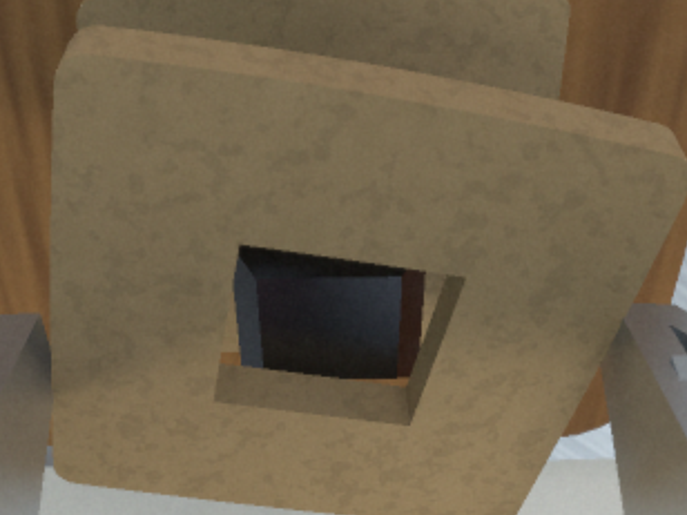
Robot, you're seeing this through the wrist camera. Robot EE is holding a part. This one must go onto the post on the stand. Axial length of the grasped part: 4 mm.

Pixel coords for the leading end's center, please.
(331, 304)

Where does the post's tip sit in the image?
(329, 331)

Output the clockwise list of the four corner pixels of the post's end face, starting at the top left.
(255, 279), (402, 276), (396, 378), (264, 380)

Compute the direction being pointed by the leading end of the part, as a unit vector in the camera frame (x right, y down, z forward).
[0.01, -0.72, 0.69]

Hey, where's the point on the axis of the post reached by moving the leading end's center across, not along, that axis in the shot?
(329, 332)

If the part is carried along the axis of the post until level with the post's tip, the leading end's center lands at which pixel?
(331, 302)

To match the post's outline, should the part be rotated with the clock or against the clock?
against

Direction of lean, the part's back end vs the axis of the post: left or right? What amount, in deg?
0.0°

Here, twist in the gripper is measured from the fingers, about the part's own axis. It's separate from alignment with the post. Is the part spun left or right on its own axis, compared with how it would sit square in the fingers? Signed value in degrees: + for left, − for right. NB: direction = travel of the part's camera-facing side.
-11.8

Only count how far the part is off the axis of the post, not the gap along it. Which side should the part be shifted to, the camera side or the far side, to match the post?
The far side, 2.9 mm.

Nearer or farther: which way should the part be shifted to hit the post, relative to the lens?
Farther
